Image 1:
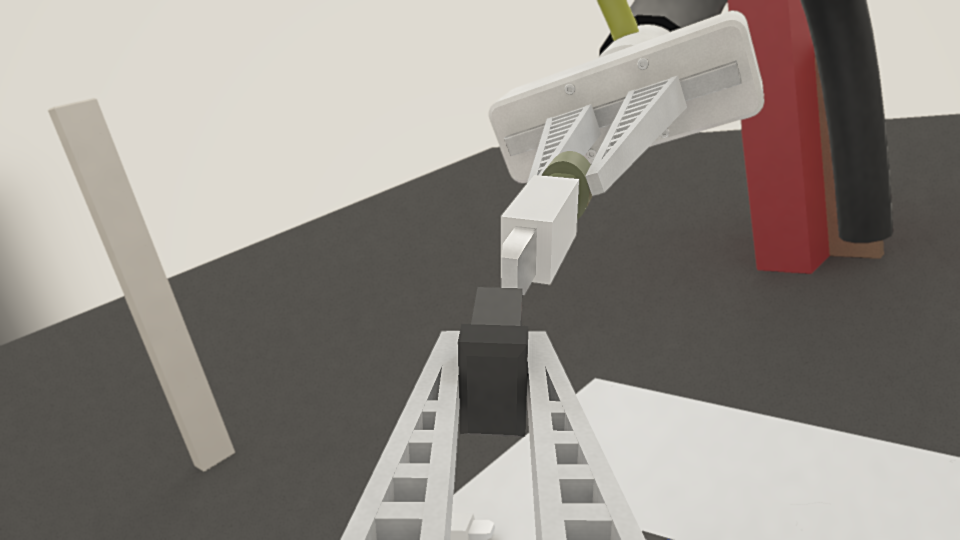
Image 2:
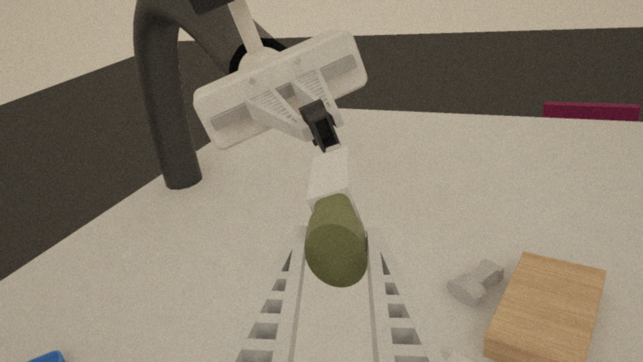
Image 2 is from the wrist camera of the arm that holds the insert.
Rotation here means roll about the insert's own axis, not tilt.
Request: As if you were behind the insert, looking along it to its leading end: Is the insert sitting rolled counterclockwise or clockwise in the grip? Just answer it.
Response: Counterclockwise

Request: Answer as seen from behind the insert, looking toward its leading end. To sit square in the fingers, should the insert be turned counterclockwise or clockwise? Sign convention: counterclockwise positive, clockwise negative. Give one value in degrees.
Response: -22

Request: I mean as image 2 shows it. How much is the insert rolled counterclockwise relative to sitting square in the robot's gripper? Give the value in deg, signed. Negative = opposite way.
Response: 22
